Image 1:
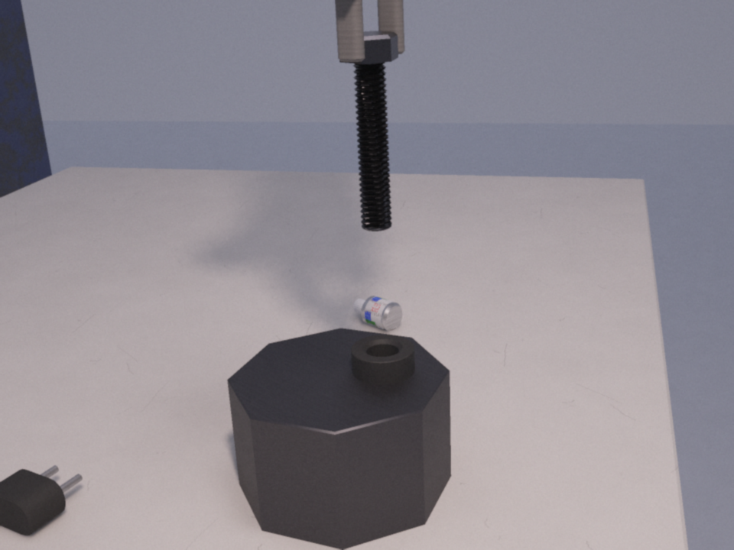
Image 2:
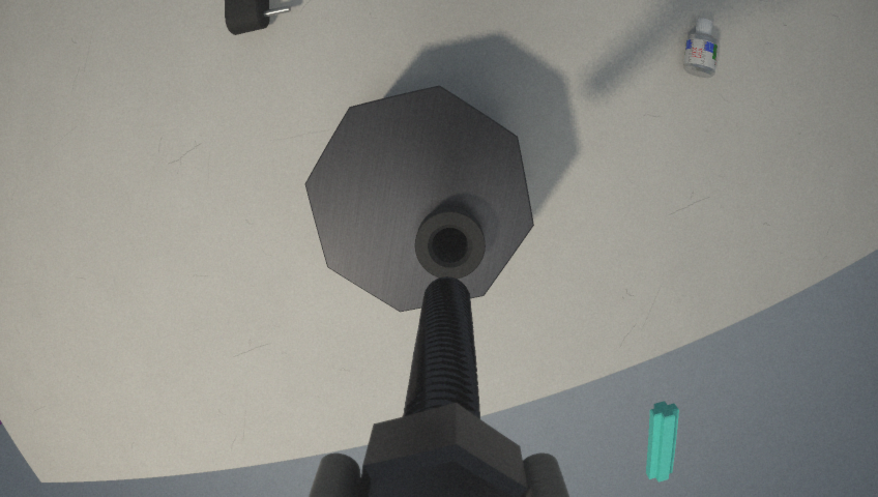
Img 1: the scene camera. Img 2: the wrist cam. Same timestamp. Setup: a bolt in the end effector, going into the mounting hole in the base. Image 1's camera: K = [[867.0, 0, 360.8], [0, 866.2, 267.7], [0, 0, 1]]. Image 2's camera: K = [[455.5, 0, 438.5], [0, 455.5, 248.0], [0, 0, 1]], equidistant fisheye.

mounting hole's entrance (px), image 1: (382, 347)
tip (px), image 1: (376, 226)
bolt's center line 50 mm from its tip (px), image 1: (372, 128)
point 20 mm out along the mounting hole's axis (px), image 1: (381, 313)
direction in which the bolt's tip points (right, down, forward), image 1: [0.05, 0.93, 0.35]
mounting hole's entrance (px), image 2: (450, 246)
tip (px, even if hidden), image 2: (446, 297)
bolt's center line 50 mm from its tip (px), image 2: (443, 373)
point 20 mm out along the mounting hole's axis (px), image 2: (449, 258)
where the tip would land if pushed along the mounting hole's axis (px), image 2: (448, 246)
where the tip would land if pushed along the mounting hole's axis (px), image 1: (381, 348)
